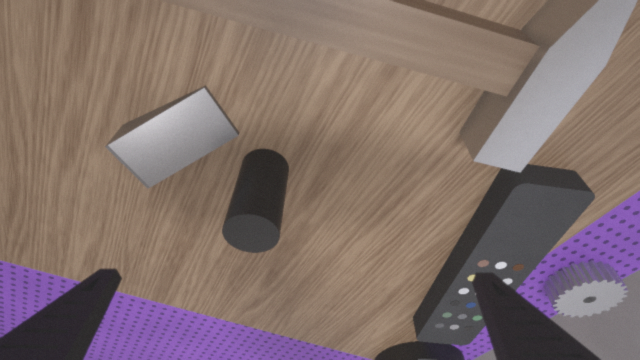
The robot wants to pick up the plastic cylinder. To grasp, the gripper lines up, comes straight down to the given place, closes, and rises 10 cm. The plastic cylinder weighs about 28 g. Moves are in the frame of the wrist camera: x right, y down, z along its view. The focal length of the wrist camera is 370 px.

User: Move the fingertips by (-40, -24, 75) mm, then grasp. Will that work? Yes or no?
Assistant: No
